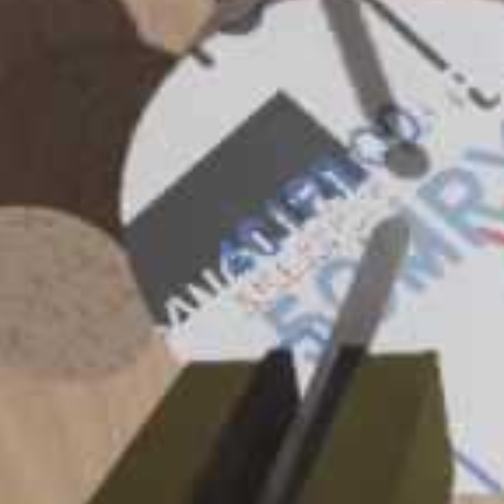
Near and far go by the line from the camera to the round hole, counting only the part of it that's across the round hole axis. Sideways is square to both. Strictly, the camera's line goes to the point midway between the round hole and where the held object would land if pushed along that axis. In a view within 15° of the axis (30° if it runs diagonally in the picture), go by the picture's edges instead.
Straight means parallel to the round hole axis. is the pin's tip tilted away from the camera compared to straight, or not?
yes

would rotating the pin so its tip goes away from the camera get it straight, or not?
no

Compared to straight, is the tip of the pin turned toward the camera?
No

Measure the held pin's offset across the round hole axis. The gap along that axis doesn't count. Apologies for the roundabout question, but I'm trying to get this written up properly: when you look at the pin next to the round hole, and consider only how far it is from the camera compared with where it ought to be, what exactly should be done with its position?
Move it closer to the camera

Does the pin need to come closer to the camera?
Yes.

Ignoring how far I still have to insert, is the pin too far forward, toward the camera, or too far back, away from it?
It's too far back.

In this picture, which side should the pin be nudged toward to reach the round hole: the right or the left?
It should be nudged toward the left.

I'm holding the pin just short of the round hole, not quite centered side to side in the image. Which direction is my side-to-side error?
Rightward.
